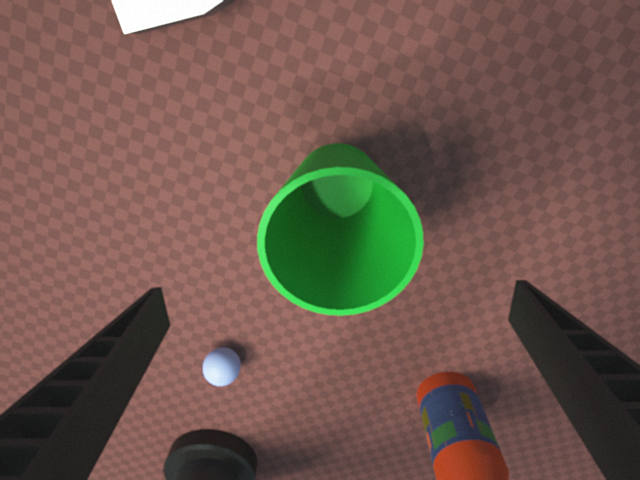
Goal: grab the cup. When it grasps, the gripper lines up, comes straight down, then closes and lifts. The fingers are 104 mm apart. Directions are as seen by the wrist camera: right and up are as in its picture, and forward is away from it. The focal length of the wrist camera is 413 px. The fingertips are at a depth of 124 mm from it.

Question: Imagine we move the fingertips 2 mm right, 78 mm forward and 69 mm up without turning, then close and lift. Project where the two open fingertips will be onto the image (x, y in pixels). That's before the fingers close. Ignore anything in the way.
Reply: [228, 141] and [441, 134]

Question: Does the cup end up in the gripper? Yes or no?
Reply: No

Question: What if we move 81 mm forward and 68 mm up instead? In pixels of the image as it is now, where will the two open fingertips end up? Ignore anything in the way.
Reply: [226, 144] and [435, 137]

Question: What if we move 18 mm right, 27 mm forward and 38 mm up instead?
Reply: [240, 193] and [525, 186]

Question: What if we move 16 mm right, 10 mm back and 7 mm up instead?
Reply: [210, 286] and [588, 278]

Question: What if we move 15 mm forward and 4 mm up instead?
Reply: [182, 286] and [490, 280]

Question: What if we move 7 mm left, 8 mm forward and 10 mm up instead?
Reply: [152, 272] and [476, 265]

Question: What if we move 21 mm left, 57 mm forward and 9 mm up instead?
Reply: [167, 266] and [403, 261]

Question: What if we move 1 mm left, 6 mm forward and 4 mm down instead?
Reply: [170, 317] and [501, 311]
